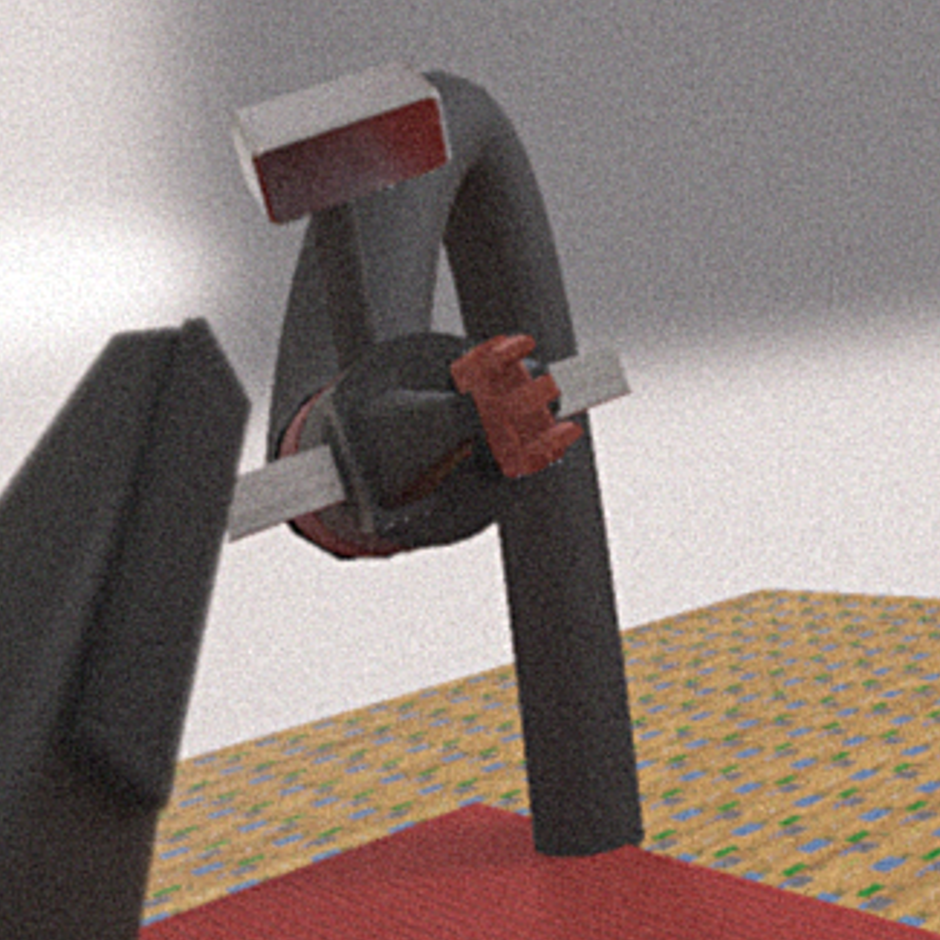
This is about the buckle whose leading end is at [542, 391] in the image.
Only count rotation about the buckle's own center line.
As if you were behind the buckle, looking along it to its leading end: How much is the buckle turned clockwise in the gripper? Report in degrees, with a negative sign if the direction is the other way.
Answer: 9
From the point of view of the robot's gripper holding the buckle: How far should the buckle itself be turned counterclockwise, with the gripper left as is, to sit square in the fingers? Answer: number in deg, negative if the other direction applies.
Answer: 9
